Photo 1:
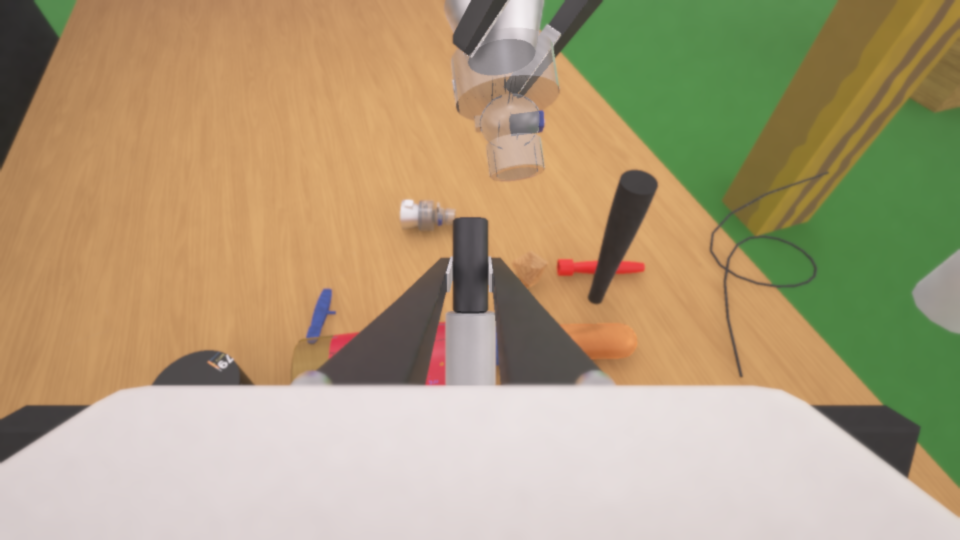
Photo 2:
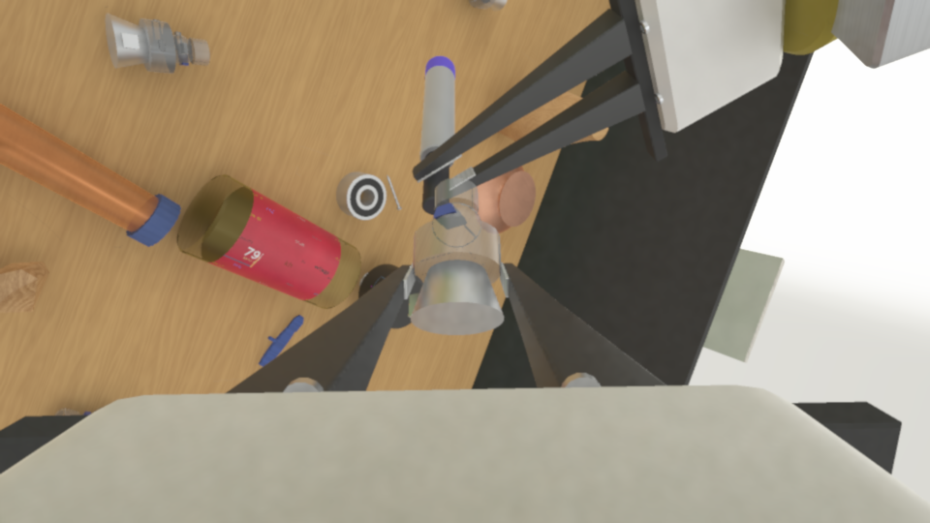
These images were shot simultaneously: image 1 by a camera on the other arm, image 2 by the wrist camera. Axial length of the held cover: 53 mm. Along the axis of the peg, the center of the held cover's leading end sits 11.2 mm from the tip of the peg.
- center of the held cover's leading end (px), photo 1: (517, 173)
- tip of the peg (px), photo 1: (470, 218)
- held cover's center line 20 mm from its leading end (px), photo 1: (508, 108)
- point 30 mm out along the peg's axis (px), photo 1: (470, 129)
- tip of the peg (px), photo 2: (435, 207)
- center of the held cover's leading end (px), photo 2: (456, 190)
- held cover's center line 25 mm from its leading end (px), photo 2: (456, 247)
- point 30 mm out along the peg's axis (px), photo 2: (433, 262)
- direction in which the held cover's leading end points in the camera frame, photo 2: [-0.01, -0.88, 0.47]
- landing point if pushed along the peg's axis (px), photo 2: (456, 170)
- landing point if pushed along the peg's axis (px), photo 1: (517, 211)
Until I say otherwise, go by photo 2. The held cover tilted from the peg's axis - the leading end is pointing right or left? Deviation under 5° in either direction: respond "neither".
neither
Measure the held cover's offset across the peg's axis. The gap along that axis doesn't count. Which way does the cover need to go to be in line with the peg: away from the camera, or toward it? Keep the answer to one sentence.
It needs to go away from the camera.
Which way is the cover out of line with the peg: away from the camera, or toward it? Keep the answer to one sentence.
It is out of line toward the camera.
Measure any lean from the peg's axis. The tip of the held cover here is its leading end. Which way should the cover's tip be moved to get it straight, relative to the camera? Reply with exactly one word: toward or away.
away
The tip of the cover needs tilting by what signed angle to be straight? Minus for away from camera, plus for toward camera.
-8.2°
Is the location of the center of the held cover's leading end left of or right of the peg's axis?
right
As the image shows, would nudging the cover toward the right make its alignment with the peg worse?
Yes
